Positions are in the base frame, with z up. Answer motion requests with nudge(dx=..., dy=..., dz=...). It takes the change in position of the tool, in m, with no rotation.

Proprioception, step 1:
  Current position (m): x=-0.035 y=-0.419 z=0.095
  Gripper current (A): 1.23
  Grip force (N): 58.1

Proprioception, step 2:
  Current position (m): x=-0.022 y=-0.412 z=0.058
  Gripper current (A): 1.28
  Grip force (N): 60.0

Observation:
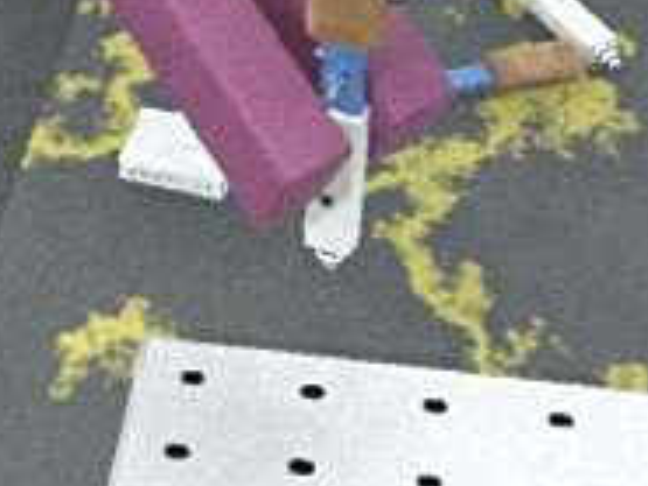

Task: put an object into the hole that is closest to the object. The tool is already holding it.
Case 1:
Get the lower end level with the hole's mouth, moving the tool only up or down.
nudge(dx=0.000, dy=0.000, dz=-0.025)
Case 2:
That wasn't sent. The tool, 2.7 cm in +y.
nudge(dx=0.000, dy=0.027, dz=0.000)
